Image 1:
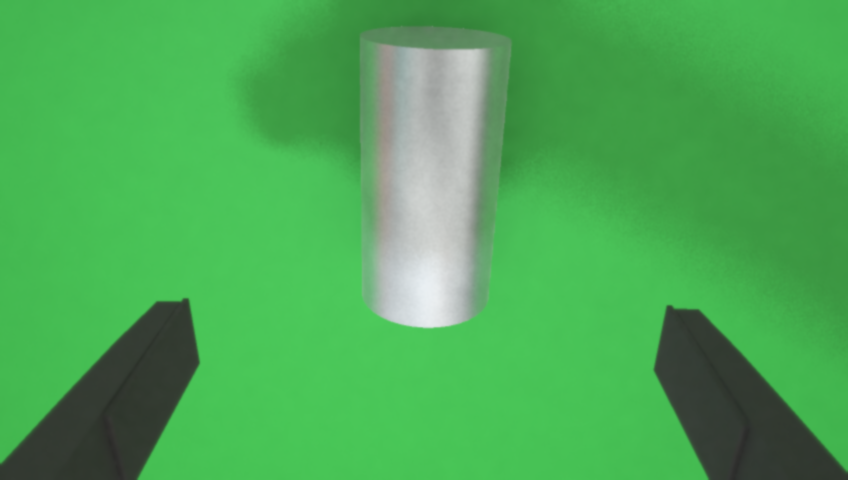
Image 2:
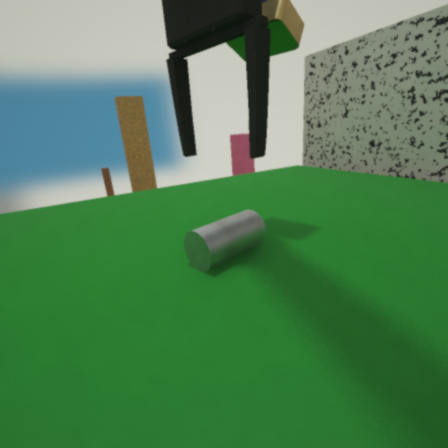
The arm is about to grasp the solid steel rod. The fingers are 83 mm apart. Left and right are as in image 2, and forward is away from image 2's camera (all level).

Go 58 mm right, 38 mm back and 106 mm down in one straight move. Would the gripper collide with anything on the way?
Yes.
